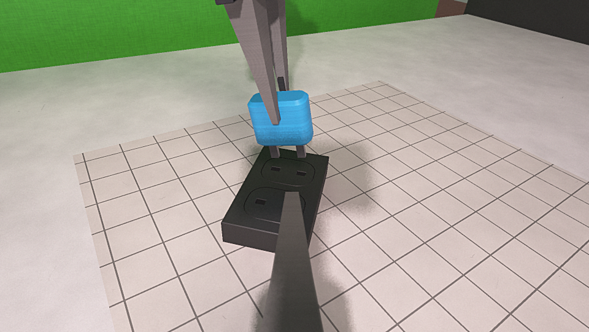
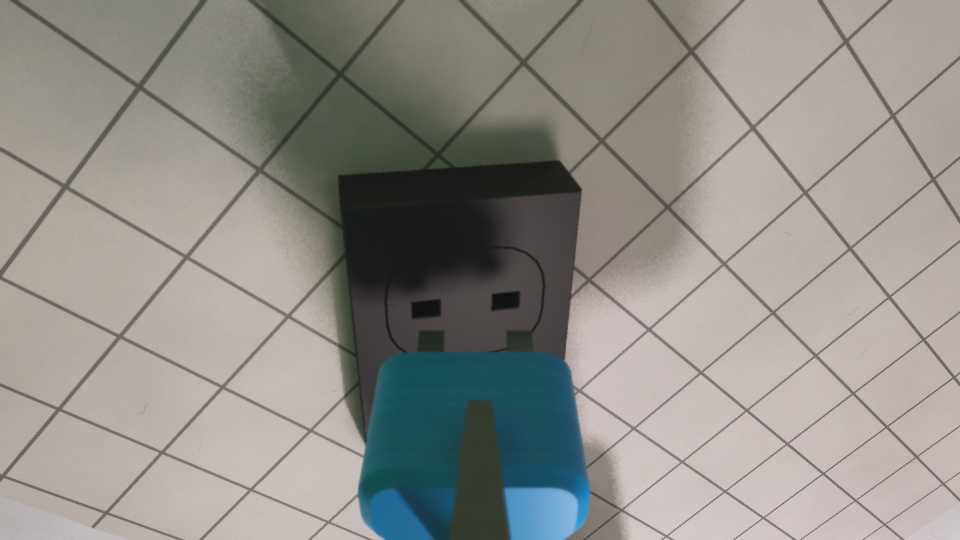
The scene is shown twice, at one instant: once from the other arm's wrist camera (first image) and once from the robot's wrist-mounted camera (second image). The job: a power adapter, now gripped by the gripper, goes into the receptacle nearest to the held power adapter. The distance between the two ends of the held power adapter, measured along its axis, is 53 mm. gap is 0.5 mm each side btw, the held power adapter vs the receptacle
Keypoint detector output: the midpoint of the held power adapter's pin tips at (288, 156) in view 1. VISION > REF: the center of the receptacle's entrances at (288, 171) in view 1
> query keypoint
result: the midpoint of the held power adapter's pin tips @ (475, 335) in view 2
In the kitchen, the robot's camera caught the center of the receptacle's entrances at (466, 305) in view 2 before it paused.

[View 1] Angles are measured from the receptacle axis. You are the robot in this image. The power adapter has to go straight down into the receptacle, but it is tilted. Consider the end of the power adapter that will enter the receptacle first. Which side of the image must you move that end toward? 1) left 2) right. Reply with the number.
1
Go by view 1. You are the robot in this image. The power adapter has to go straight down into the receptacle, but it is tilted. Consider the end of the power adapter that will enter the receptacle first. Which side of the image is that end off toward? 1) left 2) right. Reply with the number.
2
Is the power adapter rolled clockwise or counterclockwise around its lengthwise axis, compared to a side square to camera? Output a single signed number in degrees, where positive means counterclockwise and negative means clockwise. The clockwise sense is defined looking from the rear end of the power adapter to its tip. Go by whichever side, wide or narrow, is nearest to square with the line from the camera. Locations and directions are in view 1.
-18.8
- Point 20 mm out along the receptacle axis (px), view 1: (289, 151)
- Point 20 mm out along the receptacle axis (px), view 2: (481, 350)
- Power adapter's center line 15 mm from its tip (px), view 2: (475, 376)
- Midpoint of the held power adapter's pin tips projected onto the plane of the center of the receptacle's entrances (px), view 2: (465, 304)
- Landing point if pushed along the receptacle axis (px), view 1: (288, 170)
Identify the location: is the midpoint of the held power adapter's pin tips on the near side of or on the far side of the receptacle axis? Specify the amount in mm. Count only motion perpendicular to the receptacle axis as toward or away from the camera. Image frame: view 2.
0 mm
